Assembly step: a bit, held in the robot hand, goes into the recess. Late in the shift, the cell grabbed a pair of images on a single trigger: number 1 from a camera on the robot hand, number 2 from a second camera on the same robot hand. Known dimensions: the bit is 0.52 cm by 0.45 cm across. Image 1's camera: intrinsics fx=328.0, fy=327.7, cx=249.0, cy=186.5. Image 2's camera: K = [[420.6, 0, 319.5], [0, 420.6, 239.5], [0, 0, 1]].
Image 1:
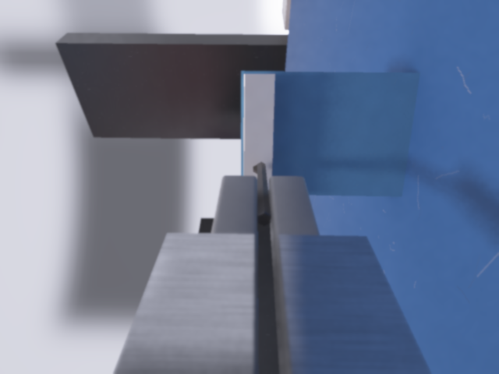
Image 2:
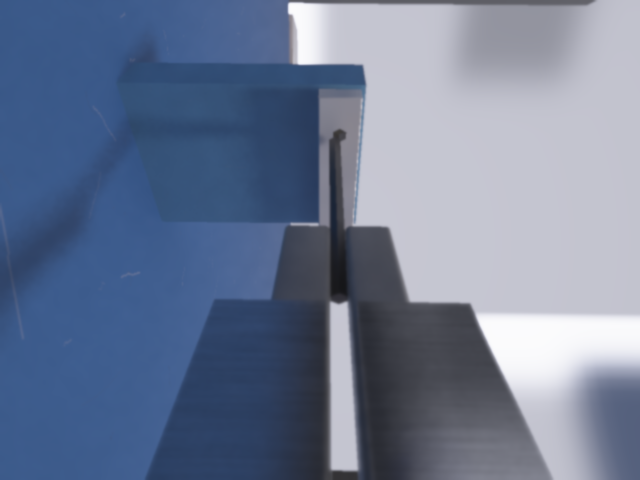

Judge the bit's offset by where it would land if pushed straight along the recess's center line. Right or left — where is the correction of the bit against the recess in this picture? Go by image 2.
Right

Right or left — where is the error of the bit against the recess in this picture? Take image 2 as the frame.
Left

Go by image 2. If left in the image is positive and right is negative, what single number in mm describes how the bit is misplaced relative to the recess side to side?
+2.1 mm

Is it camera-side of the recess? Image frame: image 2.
No.

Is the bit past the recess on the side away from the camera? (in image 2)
Yes

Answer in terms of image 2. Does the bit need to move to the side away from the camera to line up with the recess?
No
